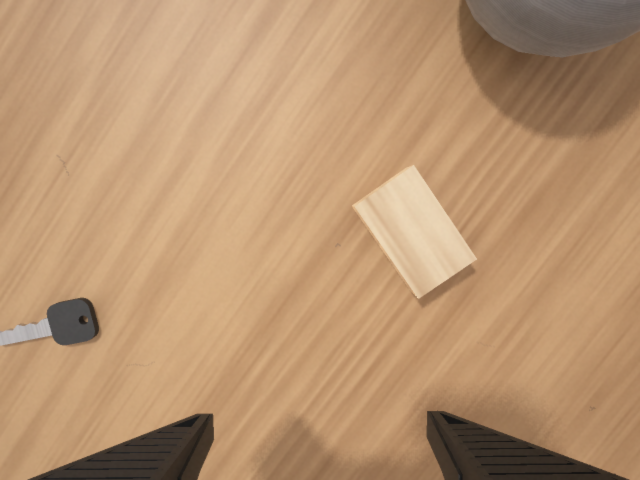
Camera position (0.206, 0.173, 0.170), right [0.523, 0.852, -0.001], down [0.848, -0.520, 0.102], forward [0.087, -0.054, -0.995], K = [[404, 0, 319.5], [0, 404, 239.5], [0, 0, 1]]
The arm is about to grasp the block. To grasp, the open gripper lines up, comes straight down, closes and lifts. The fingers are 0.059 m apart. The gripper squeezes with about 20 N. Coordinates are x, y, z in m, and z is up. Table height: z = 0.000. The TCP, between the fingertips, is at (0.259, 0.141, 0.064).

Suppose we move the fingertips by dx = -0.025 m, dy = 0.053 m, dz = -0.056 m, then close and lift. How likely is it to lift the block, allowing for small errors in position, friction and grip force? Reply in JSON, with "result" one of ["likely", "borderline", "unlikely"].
{"result": "likely"}
